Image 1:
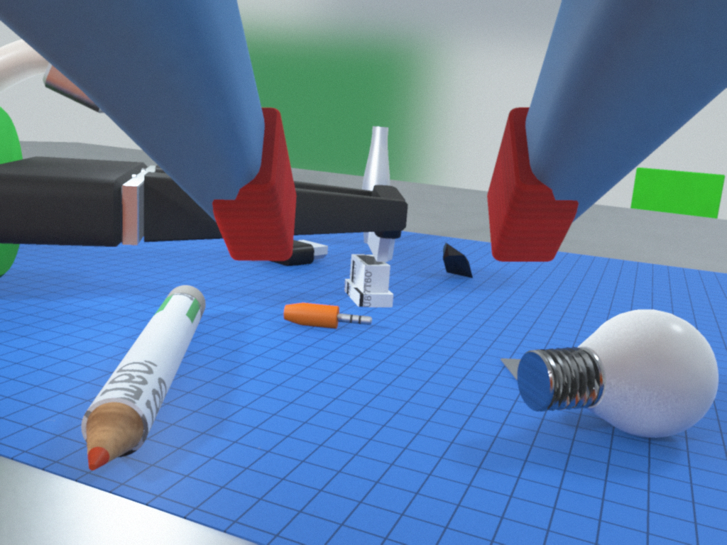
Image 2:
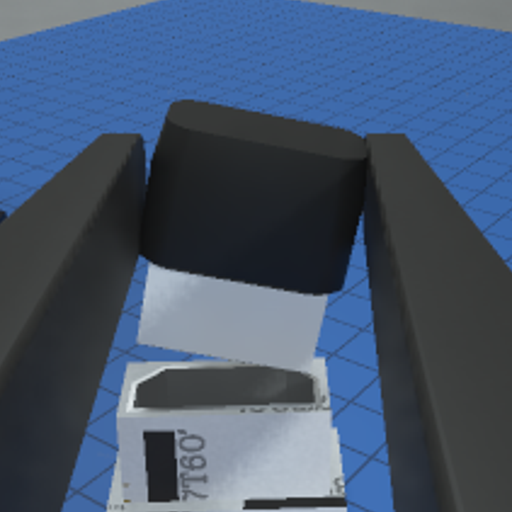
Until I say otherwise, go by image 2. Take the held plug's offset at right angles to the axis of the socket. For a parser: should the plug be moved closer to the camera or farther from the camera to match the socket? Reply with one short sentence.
It should be moved closer to the camera.

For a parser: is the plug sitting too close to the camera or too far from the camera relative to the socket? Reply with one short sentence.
It is too far from the camera.

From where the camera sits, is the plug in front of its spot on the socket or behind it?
behind

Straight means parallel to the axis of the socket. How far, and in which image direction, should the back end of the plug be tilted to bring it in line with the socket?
12° to the left

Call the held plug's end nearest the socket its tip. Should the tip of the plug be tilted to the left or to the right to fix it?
The tip should be tilted to the right.

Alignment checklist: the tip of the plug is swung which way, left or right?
left

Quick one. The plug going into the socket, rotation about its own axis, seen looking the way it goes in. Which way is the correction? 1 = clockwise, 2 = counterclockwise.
2

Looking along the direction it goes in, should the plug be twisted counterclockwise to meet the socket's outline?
Yes.
